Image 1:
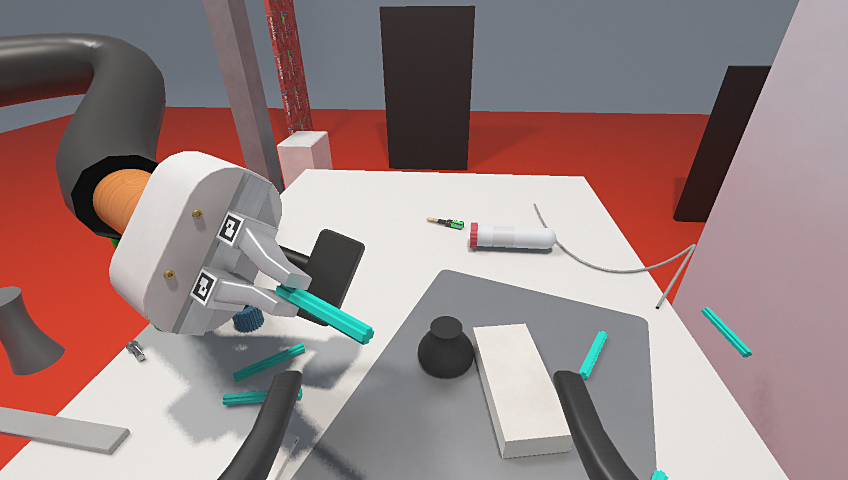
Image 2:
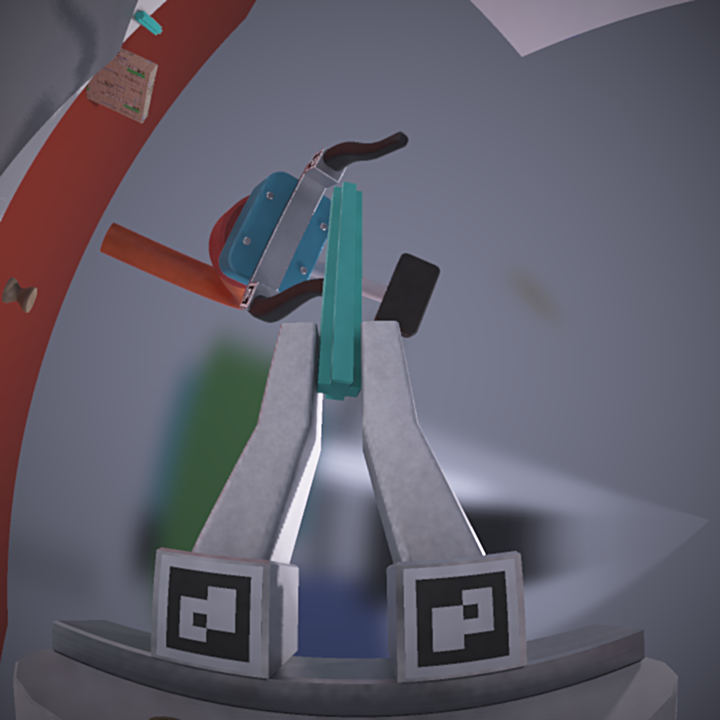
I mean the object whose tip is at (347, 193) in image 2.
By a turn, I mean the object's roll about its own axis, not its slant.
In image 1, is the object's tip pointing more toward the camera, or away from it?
toward
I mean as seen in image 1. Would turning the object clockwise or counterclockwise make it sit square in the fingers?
clockwise
